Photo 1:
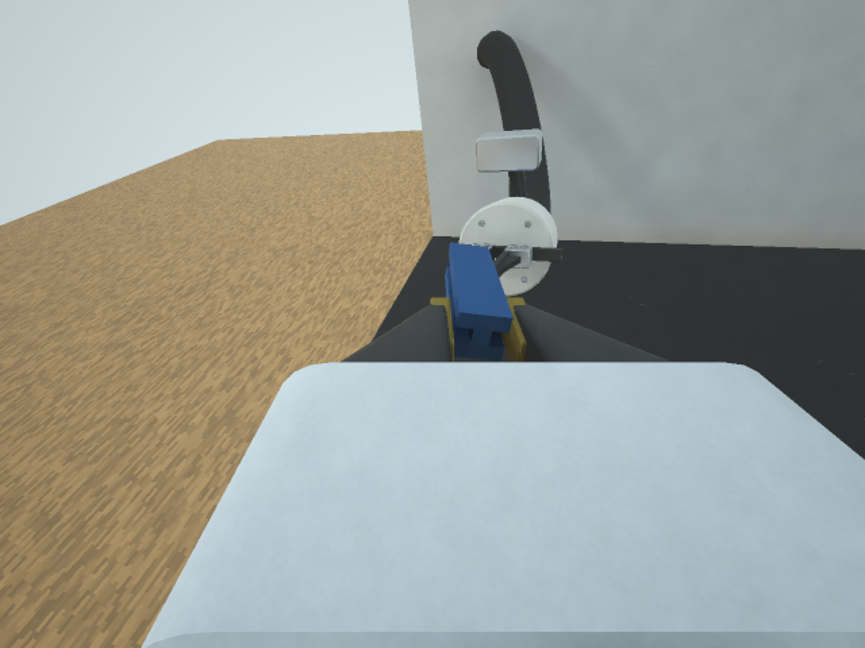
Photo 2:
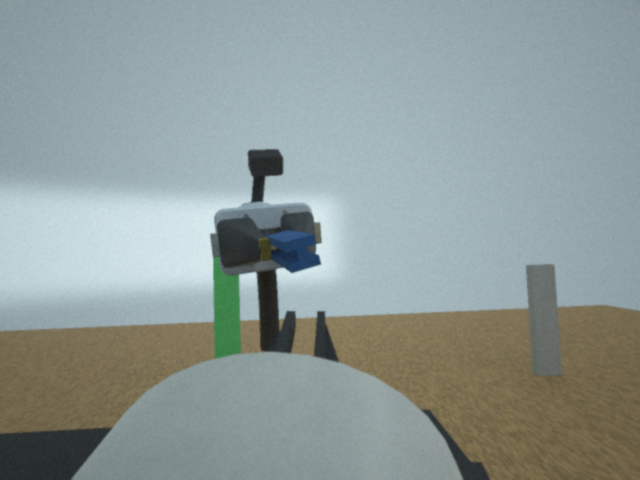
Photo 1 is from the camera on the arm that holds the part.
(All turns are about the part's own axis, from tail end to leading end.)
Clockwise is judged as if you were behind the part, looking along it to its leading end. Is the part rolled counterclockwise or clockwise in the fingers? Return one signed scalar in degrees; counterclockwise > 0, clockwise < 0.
-8

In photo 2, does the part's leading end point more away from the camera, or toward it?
Toward

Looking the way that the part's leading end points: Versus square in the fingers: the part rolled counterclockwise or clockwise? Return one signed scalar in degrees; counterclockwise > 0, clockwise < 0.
-8

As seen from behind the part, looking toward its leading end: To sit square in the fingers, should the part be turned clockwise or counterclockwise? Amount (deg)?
8 degrees counterclockwise

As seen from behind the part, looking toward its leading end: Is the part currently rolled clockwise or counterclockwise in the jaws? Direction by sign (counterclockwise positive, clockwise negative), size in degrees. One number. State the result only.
-8
